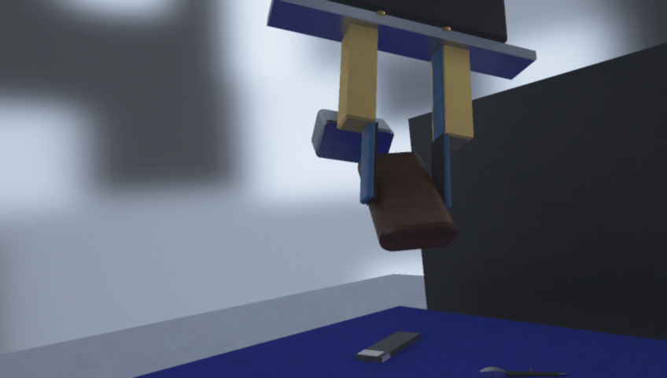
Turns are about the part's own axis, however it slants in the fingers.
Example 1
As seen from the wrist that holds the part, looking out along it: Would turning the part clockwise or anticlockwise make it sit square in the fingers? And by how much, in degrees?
Anticlockwise, 15°
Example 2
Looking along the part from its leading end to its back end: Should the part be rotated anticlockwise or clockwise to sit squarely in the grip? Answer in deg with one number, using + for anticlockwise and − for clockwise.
-15
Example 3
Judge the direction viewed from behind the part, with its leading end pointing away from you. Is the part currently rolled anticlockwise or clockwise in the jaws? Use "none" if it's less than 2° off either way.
Clockwise
